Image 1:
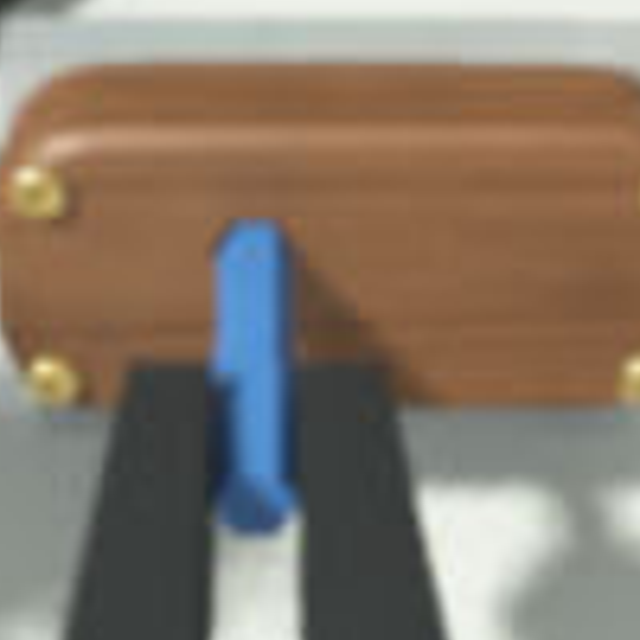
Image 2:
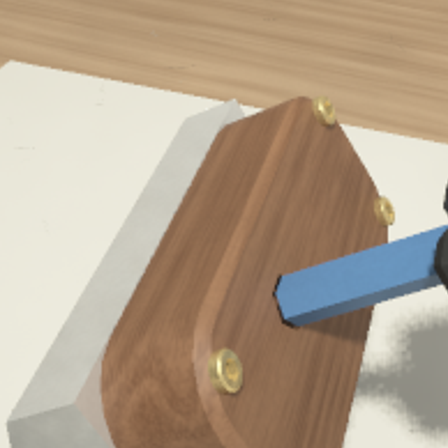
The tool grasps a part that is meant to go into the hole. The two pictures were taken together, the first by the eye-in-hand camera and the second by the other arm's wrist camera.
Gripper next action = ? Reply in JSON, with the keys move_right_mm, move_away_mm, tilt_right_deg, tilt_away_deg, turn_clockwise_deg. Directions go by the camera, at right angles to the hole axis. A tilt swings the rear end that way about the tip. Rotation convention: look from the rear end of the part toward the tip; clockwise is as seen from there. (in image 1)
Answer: {"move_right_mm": -0.2, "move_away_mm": 0.0, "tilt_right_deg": 0, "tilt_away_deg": 0, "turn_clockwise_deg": 0}
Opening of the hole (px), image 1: [253, 251]
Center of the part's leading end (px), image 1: [256, 252]
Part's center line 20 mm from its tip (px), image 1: [256, 375]
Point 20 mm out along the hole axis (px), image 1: [253, 374]
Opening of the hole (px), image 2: [288, 302]
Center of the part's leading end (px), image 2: [290, 301]
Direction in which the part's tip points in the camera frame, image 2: [-0.85, 0.33, 0.41]
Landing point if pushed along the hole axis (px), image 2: [289, 301]
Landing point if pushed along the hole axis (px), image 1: [256, 251]
